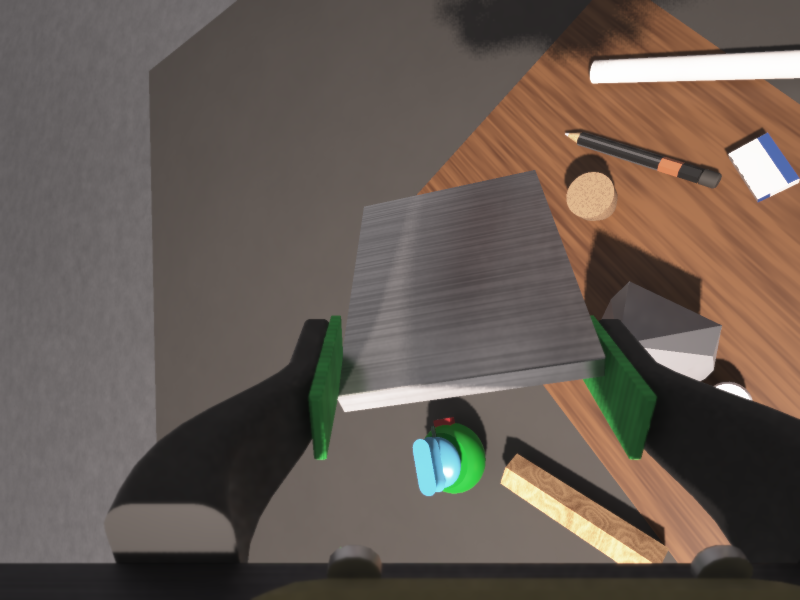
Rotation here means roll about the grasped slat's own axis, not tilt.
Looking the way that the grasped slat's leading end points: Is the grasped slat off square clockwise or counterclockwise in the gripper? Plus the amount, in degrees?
counterclockwise, 15°
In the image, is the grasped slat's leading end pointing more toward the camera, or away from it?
away
